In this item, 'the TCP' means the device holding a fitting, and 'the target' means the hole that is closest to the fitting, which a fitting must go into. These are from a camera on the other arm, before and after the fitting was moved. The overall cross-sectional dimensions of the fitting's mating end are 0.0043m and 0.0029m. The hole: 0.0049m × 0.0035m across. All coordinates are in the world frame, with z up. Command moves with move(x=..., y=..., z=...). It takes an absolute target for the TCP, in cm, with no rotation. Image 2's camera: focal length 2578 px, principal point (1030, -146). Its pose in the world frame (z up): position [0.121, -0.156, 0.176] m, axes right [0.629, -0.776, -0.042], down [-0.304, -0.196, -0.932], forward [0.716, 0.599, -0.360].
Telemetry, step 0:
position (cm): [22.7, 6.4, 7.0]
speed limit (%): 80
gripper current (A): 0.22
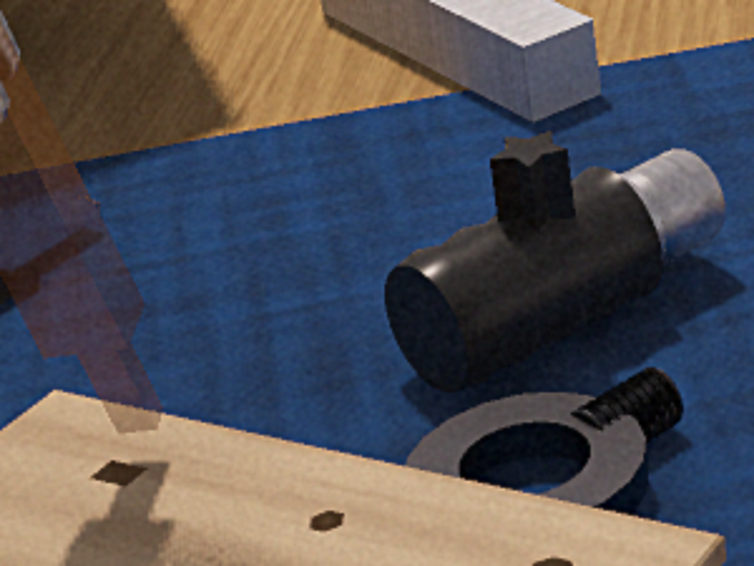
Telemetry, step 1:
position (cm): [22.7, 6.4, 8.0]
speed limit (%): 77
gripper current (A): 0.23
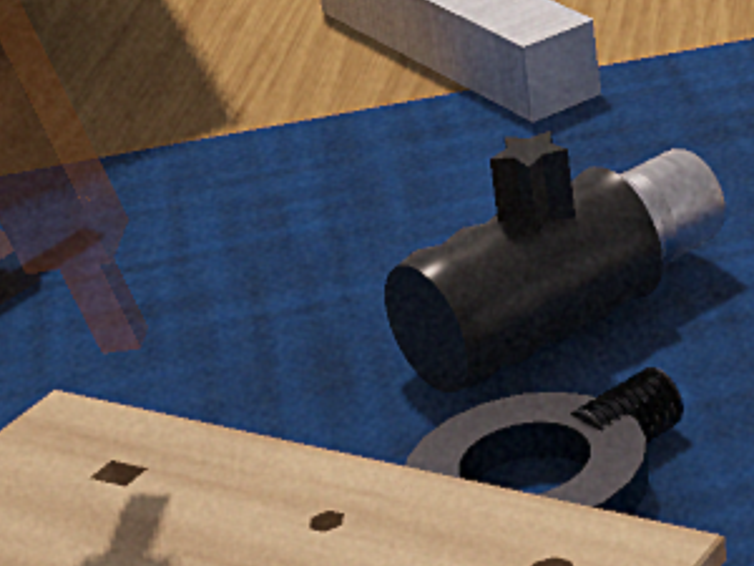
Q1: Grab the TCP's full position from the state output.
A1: [22.7, 6.4, 8.0]
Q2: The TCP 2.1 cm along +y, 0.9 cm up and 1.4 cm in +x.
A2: move(x=24.1, y=8.5, z=8.9)
